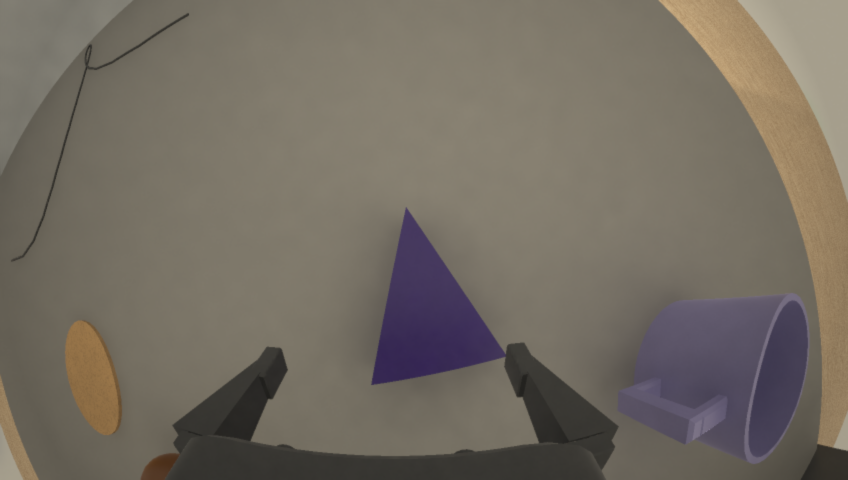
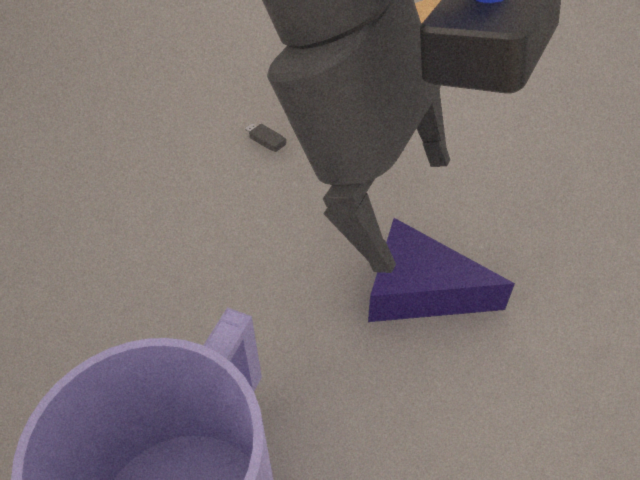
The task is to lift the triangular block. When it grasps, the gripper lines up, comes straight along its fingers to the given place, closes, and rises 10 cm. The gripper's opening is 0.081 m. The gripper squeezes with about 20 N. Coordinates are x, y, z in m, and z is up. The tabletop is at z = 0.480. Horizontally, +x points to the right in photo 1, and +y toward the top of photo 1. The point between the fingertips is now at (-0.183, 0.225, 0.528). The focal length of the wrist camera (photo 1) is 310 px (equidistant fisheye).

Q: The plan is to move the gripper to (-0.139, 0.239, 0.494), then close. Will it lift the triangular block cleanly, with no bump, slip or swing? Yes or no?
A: No

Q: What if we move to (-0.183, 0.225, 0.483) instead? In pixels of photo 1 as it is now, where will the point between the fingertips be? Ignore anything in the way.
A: (399, 343)

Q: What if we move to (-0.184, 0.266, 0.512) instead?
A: (392, 255)
